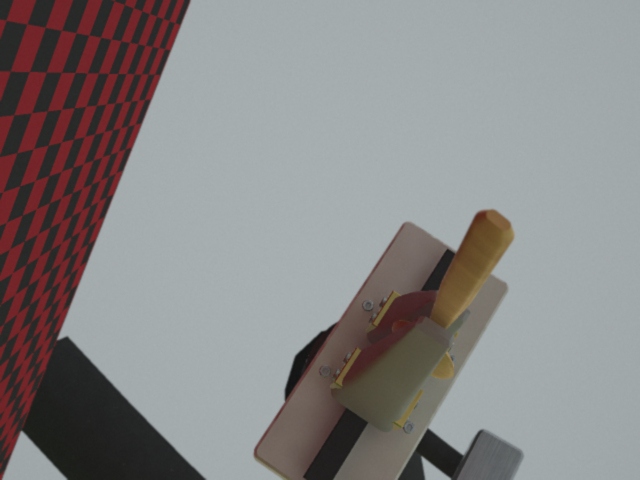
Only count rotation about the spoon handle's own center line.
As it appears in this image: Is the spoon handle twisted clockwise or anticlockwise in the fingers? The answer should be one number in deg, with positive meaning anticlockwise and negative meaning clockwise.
-9

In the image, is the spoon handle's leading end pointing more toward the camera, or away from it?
Toward

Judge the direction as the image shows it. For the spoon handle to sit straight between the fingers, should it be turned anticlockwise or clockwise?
Anticlockwise

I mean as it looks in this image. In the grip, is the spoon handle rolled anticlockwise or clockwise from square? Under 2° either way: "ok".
Clockwise

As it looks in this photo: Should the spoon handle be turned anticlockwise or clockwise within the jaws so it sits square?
Anticlockwise
